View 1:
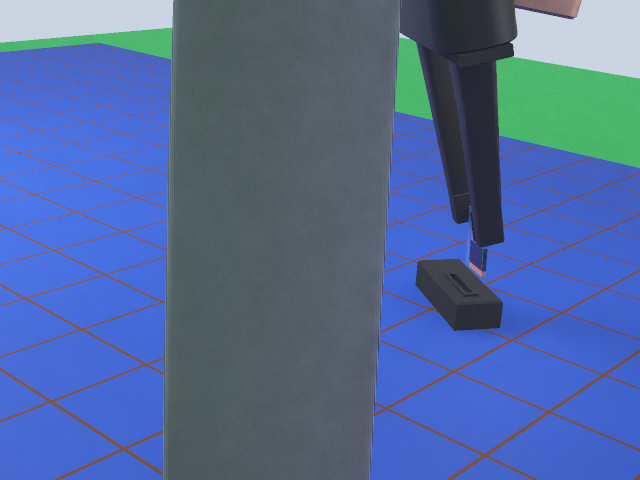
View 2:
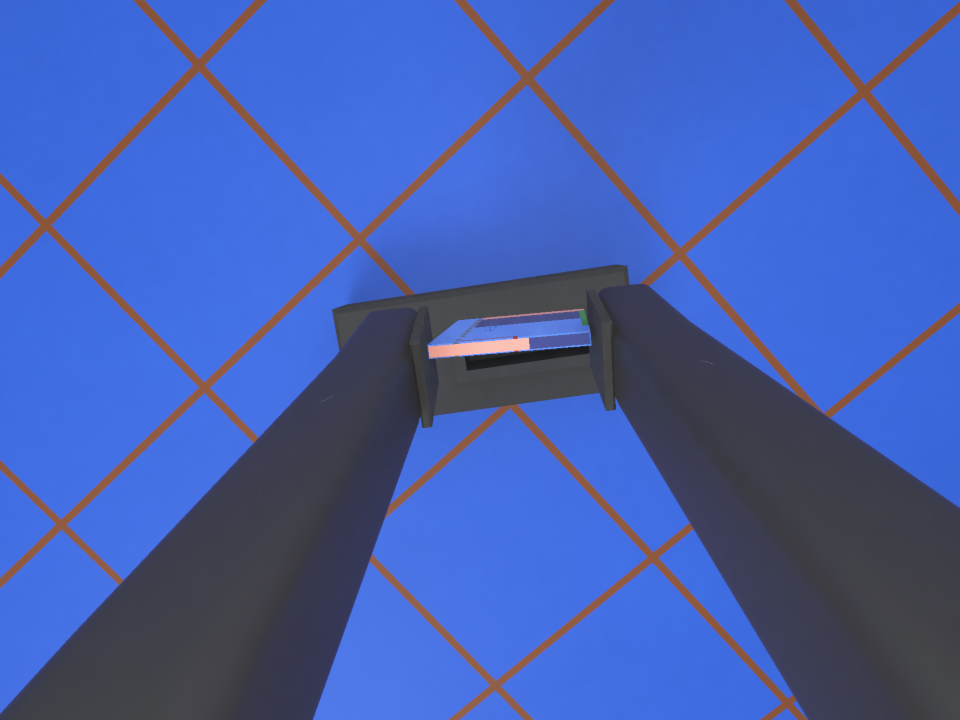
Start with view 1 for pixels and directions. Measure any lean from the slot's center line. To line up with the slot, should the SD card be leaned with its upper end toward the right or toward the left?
Its upper end should be leaned toward the right.
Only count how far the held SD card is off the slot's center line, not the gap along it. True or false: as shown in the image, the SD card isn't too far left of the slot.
True
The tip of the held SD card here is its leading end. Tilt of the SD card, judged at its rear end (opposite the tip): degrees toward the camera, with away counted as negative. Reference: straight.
-4°
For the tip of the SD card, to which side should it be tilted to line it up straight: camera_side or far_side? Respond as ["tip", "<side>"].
["tip", "far_side"]
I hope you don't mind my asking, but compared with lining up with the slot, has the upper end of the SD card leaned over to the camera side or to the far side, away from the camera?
Far side
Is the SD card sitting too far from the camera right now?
Yes
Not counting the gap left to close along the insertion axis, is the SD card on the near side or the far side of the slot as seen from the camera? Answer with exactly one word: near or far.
far
